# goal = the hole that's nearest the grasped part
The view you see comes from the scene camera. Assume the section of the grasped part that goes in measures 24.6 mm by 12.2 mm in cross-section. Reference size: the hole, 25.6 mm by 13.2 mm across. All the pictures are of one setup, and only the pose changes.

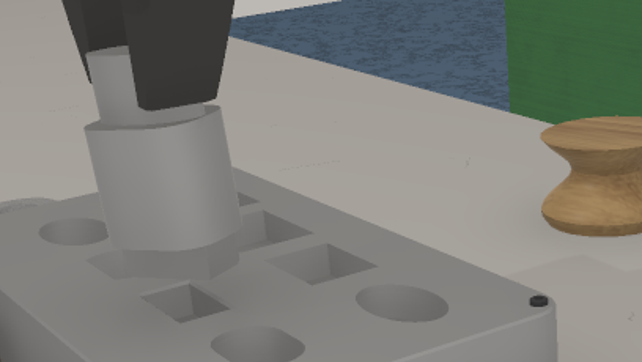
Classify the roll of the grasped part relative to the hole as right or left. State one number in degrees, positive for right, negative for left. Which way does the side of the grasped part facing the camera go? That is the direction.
29.9
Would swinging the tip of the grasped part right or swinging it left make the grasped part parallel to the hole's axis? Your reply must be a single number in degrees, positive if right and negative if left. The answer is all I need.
-2.6
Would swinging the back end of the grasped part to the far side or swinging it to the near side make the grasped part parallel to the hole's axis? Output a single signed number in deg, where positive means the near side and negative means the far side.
2.2
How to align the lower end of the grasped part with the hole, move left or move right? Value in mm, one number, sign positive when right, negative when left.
-0.9
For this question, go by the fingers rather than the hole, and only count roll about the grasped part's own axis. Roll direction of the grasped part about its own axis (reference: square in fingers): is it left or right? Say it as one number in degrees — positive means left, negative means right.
-30.1
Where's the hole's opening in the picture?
[185, 300]

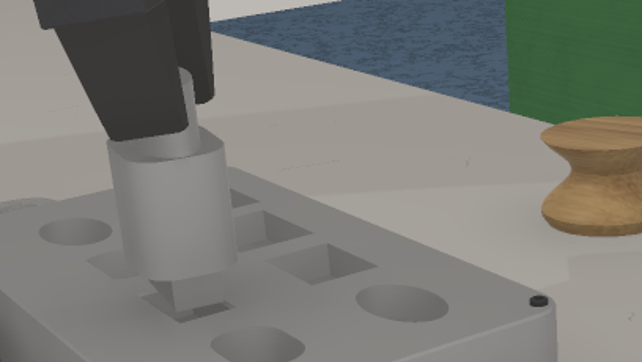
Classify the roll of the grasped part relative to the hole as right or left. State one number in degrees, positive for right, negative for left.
-6.9
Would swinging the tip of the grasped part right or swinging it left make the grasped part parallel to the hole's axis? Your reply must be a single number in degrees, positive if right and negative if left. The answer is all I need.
1.0
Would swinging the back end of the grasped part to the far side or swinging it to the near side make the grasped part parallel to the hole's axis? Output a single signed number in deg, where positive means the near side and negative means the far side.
-2.4
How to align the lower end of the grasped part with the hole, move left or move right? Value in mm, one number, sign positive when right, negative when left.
-0.4
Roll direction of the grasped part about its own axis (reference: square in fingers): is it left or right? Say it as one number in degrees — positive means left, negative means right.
-29.2
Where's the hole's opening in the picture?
[185, 300]

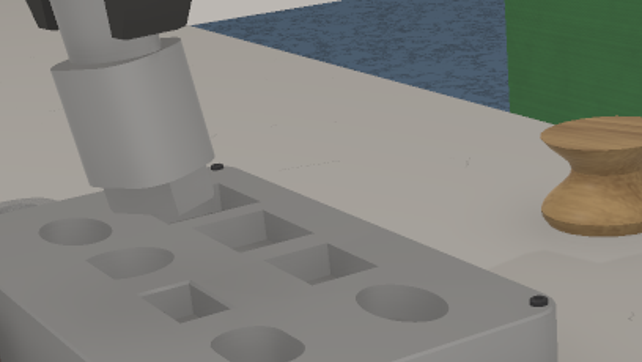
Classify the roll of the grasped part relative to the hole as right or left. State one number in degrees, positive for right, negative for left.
19.9
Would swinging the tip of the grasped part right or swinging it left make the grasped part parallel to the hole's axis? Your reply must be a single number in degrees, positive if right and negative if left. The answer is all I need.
-8.1
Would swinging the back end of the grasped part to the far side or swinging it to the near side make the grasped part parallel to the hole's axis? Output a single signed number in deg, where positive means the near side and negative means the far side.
-0.2
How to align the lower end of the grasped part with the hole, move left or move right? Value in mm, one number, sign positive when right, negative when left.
1.6
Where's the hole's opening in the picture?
[185, 300]

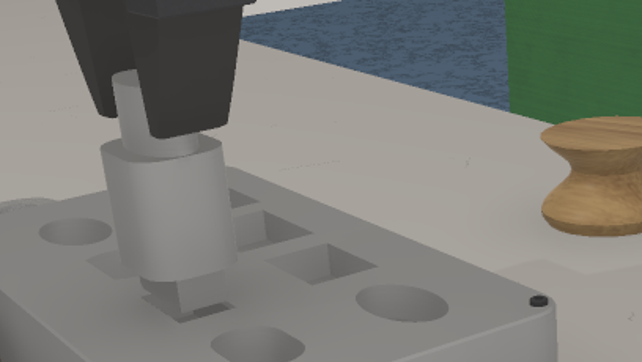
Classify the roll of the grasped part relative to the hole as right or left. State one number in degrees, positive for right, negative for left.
0.0
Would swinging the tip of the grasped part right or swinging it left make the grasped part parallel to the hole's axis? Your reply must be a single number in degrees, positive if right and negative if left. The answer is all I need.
0.0
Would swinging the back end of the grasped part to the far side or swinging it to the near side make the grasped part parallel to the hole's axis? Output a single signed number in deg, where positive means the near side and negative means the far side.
0.0
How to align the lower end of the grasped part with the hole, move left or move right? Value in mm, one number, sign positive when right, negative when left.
0.0
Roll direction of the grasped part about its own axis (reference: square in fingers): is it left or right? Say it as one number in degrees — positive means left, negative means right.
0.0
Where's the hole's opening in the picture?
[185, 300]
